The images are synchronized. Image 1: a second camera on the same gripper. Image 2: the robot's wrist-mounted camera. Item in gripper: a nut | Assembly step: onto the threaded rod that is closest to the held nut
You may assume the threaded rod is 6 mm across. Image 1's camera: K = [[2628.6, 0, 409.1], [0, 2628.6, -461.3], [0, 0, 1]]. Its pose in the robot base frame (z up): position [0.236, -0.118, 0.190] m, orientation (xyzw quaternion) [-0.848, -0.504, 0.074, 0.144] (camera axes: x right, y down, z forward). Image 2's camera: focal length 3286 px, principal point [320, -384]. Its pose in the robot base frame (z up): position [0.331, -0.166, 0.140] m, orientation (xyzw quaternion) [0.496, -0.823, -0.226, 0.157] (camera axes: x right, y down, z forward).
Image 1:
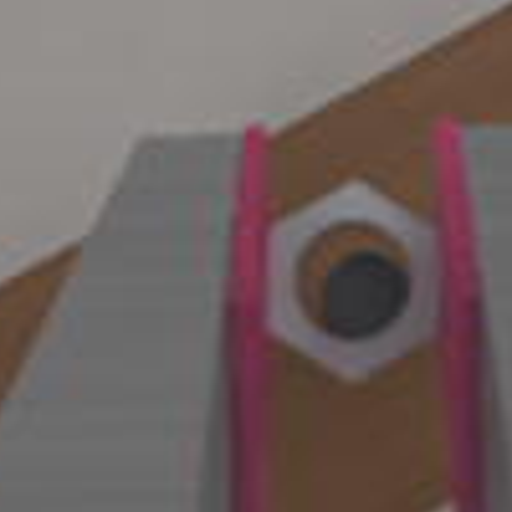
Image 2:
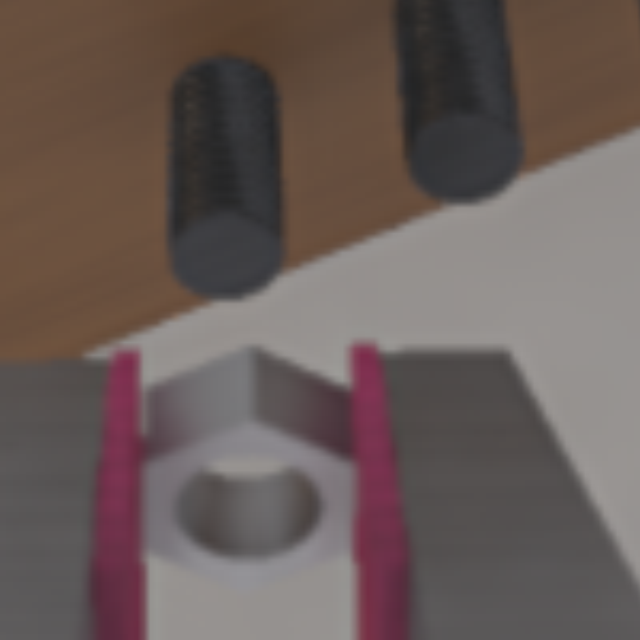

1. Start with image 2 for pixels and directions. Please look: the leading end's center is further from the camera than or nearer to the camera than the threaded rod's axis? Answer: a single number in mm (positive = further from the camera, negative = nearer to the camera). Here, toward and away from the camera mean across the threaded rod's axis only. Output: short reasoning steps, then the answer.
Leading end at [246, 426], threaded rod at [226, 260]
Gap along the axis ≈ 10.8 mm
Pushed straight on, it lands at [243, 265]
Its miss has a component of 5.1 px further from the camera
Scale that way ≈ 15.0 px/mm
Offset = 5.1 / 15.0 = 0.3 mm
So: 0.3
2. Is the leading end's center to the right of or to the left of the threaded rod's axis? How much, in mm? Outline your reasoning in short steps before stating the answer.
Leading end at [246, 426], threaded rod at [226, 260]
Gap along the axis ≈ 10.8 mm
Pushed straight on, it lands at [243, 265]
Its miss has a component of 16.8 px to the right
Scale that way ≈ 20.15 px/mm
Offset = 16.8 / 20.15 = 0.8 mm
So: 0.8 mm right
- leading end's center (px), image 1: [352, 284]
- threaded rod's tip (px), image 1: [366, 298]
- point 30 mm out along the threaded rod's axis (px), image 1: [368, 272]
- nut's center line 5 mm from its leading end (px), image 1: [352, 280]
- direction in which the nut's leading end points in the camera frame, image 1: [-0.02, 0.32, 0.95]
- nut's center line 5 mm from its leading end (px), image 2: [248, 507]
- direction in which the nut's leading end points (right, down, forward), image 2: [-0.03, -0.53, 0.85]
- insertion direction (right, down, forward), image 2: [-0.03, -0.53, 0.85]
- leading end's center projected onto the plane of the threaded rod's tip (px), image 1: [353, 293]
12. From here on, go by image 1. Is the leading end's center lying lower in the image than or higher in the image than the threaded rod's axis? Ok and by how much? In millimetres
0.3 mm higher
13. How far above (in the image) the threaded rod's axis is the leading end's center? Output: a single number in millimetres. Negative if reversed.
0.3
